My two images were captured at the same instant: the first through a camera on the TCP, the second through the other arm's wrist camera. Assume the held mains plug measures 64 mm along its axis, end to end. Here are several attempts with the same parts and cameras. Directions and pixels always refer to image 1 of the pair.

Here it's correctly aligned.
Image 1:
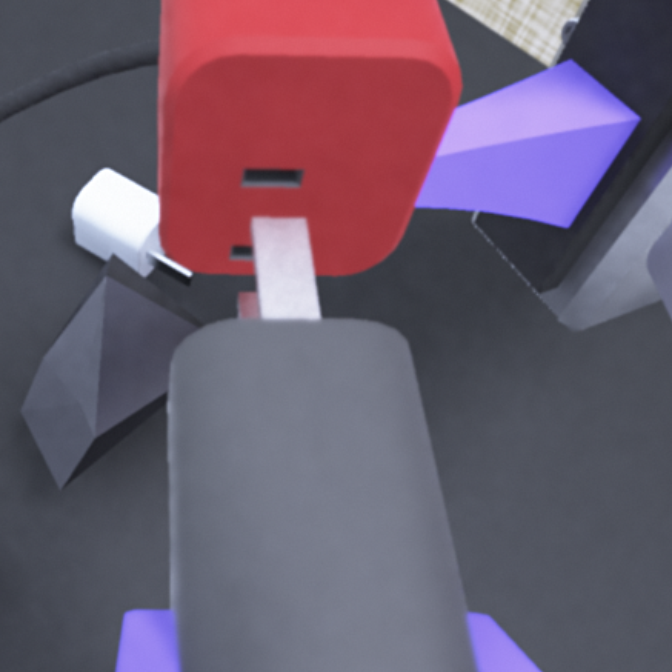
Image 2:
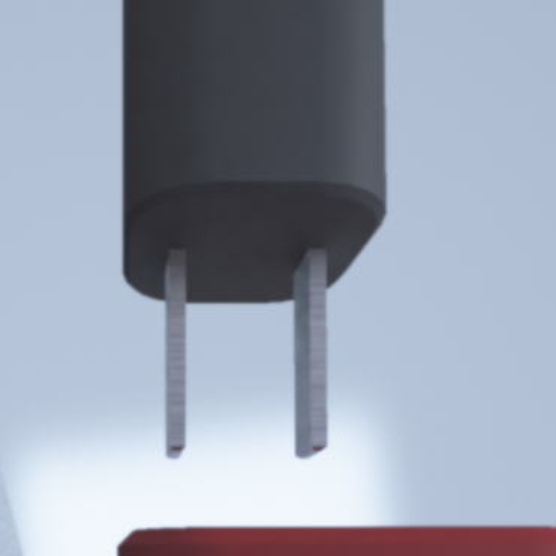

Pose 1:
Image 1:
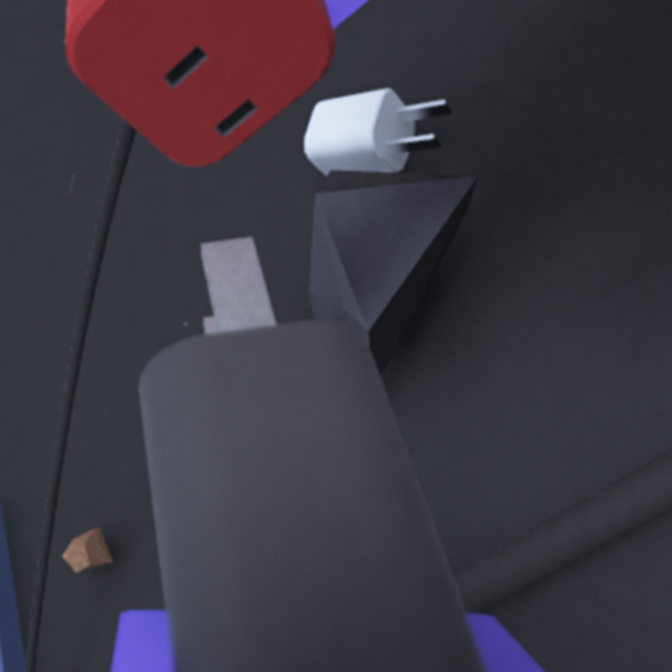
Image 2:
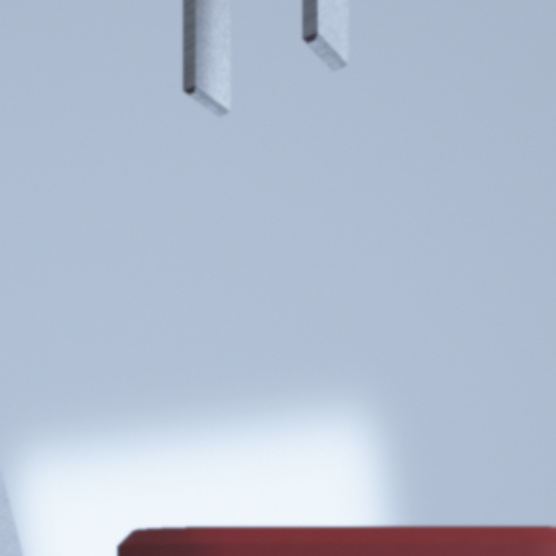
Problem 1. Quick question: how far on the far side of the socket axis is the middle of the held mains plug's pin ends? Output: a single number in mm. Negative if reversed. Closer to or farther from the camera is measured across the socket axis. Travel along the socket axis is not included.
-1.7

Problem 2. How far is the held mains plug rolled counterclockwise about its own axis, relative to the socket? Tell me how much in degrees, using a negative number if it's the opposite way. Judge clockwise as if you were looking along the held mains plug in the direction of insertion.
-40
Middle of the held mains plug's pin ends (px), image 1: (225, 282)
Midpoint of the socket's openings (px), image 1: (211, 93)
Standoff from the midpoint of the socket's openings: 43.3 mm

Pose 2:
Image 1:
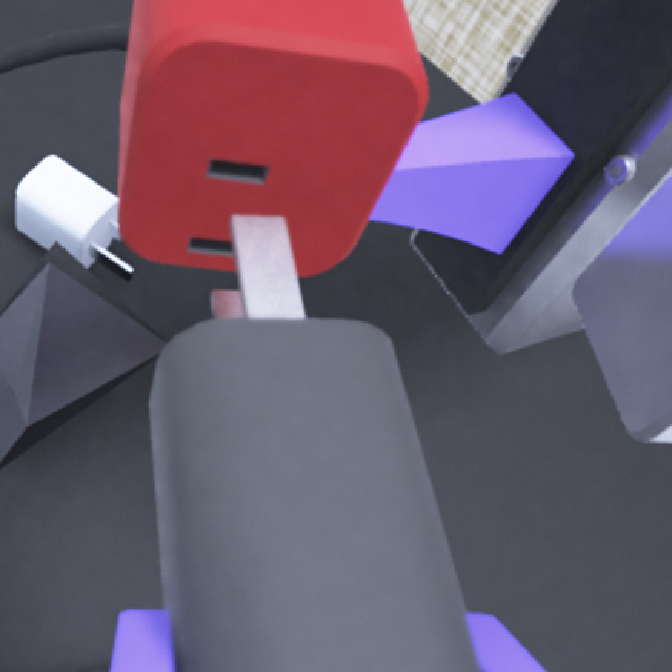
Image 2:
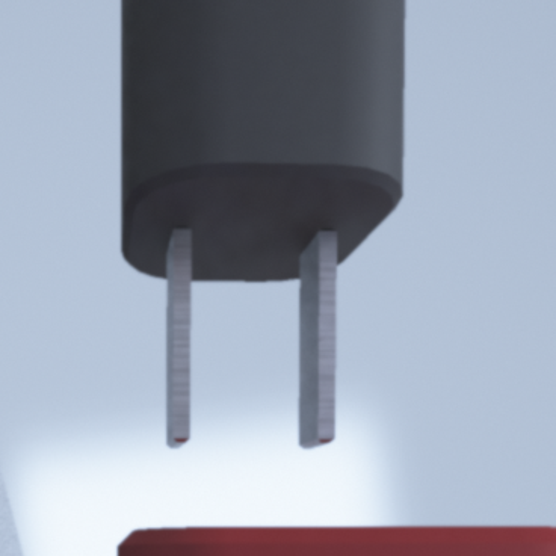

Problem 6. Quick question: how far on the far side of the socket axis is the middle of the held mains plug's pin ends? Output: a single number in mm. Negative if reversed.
0.5

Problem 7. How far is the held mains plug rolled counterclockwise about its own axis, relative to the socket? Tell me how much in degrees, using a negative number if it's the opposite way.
2
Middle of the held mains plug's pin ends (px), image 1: (244, 257)
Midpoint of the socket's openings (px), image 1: (225, 211)
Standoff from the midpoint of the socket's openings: 8.0 mm
